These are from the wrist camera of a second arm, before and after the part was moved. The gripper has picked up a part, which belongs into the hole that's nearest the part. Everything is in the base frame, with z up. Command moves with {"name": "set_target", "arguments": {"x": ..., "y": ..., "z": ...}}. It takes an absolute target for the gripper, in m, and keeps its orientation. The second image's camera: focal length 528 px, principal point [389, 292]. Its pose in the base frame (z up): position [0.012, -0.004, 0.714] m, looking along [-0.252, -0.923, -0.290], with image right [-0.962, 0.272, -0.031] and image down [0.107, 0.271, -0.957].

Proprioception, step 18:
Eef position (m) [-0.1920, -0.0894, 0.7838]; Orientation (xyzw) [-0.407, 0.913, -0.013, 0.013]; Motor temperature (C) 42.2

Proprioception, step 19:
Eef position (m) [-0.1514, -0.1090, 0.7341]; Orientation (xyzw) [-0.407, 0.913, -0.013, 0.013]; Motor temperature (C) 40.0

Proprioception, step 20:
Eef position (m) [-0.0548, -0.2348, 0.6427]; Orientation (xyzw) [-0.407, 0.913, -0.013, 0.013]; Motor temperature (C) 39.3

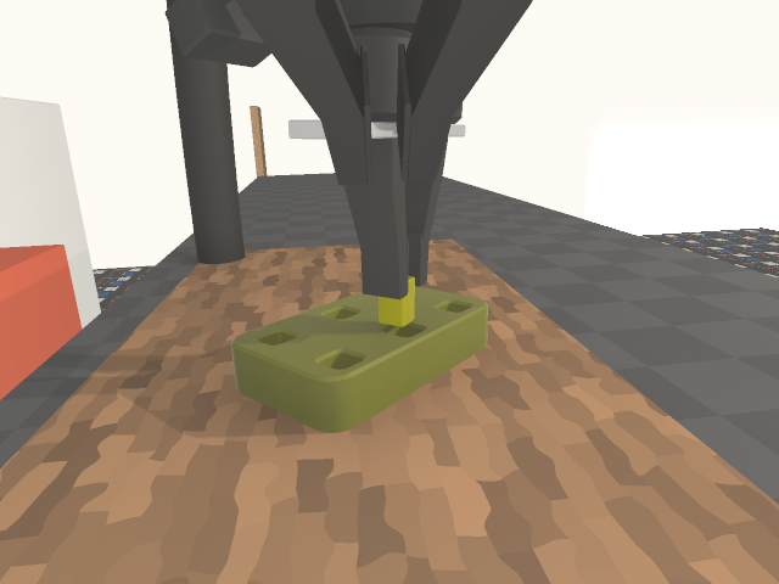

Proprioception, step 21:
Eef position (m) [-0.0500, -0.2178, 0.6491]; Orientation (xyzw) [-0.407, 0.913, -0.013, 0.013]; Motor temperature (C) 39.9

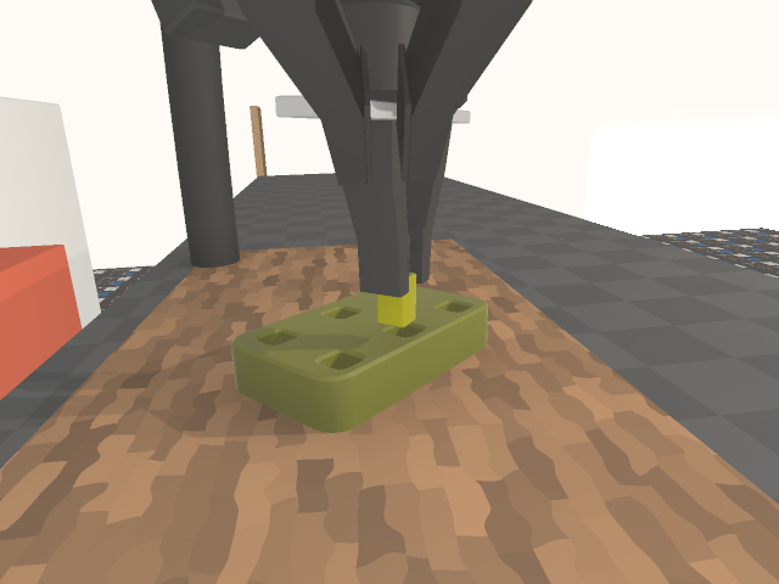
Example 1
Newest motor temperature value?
39.9 C
